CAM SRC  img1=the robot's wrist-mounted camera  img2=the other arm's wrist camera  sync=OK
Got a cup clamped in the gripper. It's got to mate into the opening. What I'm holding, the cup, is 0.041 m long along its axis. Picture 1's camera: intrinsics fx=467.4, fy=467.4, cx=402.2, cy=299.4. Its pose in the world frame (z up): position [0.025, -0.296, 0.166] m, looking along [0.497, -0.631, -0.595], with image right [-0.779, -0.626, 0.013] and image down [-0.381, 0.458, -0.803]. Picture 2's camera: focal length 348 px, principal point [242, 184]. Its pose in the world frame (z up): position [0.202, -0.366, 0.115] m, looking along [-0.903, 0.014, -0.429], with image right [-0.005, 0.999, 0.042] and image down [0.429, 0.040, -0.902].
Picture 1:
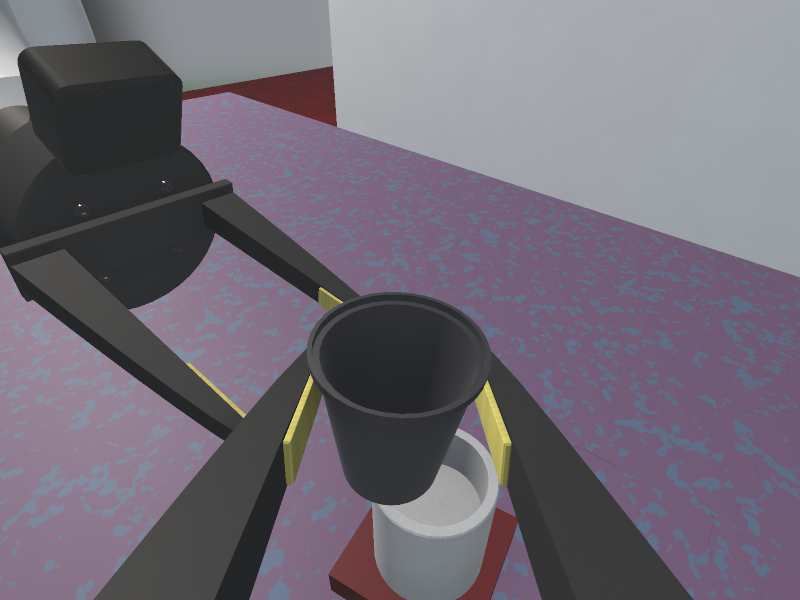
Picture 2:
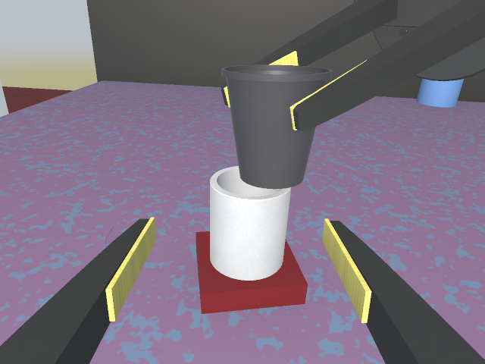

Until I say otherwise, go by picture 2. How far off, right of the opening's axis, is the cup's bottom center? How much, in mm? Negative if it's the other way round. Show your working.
Bottom at [271, 176], opening at [250, 180]
Gap along the axis ≈ 6.8 mm
Pushed straight in, it lands at [270, 191]
Its miss has a component of 20.4 px right
Scale that way ≈ 2.37 px/mm
Offset = 20.4 / 2.37 = 8.6 mm
So: 8.6
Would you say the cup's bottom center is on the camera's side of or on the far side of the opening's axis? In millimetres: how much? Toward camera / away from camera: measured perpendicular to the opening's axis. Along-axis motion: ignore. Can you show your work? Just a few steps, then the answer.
Picture 2: bottom at [271, 176], opening at [250, 180]
Picture 1: bottom at [390, 460], opening at [434, 473]
Let g be the gap along the axis, d the offset away from picture 2's camera, and s the offset to the right in picture 2
s ≈ 8.6 mm
In picture 2 it looks 2.4 mm out along the axis: 0.91 g + 0.42 d - 0.01 s = 2.4
In picture 1 it looks -12.1 mm across the axis (right is positive): 0.82 d - 0.57 s = -12.1
Solving: g = 6.8 mm, d = -8.8 mm
So: 8.8 mm to the camera's side
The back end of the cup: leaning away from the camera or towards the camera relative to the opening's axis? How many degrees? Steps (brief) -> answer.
Bottom at [271, 176]
30 mm back along its center line: [274, 100]
If it were straight, that would be at [278, 101]
The difference has a component of 0.6 px away from the camera
At about 0.57 px/mm, that's 0.6 / 0.57 = 1.1 mm
Its back end leans asin(1.1 / 30) = 2° that way, so its bottom points towards the camera
So: 2° away
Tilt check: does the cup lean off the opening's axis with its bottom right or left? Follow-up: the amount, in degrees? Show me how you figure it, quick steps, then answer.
Bottom at [271, 176]
30 mm back along its center line: [274, 100]
If it were straight, that would be at [278, 101]
The difference has a component of 3.1 px left
At about 2.73 px/mm, that's 3.1 / 2.73 = 1.1 mm
Its back end leans asin(1.1 / 30) = 2° that way, so its bottom points right
So: 2° right
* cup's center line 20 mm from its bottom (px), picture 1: [394, 410]
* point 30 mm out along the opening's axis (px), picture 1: [441, 400]
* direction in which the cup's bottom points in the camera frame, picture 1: [-0.07, 0.80, 0.59]
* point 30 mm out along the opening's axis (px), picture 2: [254, 112]
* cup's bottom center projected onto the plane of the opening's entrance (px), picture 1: [390, 474]
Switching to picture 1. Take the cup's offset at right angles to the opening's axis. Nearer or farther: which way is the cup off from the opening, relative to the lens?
Nearer
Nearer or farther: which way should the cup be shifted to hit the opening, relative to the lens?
Farther
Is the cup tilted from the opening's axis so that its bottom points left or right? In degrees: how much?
3° left
